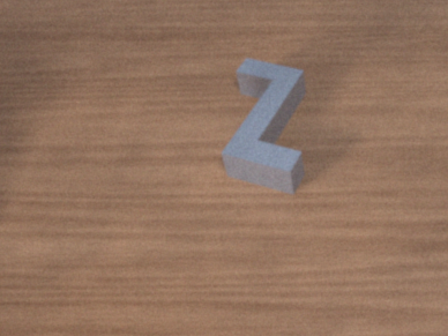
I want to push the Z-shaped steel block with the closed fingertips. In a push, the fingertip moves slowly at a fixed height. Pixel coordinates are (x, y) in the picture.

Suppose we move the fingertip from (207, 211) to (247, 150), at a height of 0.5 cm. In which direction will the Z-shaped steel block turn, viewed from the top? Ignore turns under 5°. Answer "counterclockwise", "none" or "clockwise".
none
